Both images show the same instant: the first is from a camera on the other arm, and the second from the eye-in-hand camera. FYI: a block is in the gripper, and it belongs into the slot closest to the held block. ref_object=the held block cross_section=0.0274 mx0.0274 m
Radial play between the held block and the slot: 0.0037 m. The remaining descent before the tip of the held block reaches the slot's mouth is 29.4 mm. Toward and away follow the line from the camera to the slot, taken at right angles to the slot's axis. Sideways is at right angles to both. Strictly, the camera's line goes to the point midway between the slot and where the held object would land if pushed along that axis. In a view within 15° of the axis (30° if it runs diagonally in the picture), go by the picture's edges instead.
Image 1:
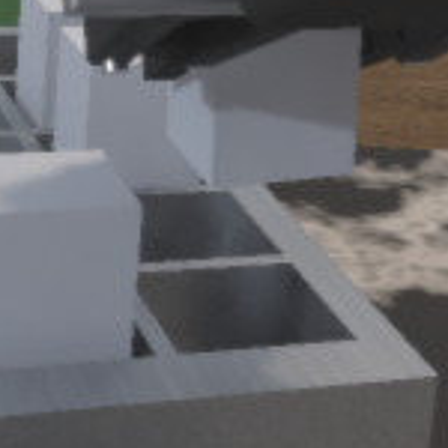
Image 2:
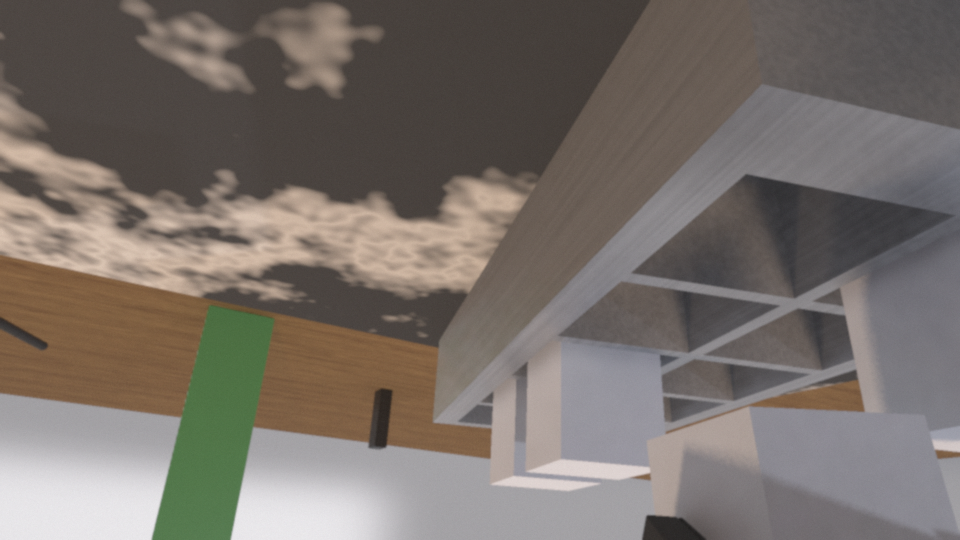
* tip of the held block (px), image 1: (257, 153)
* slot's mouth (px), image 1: (238, 305)
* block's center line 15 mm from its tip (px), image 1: (260, 78)
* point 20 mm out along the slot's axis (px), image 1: (247, 208)
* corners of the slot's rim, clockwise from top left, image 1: (124, 273), (291, 262), (357, 339), (178, 354)
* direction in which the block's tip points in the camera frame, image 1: [-0.04, 0.95, 0.31]
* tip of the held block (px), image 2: (772, 429)
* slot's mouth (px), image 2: (774, 247)
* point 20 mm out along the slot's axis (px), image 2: (793, 364)
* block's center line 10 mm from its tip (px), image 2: (785, 499)
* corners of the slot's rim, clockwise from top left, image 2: (630, 273), (746, 173), (956, 215), (794, 298)
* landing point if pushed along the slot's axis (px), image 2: (747, 254)
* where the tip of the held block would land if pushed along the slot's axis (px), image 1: (243, 296)

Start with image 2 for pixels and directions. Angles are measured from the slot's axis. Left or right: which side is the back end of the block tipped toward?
Right

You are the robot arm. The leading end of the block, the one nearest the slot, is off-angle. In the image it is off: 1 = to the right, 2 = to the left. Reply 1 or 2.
2

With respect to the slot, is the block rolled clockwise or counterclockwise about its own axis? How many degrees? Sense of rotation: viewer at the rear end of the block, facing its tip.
0°

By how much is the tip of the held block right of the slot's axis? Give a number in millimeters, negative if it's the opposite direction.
-4

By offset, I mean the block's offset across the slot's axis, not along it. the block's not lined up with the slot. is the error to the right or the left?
to the left

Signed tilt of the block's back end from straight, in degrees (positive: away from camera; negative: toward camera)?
+2°

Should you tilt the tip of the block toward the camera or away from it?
away

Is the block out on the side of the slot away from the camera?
Yes

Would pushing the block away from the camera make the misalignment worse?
Yes
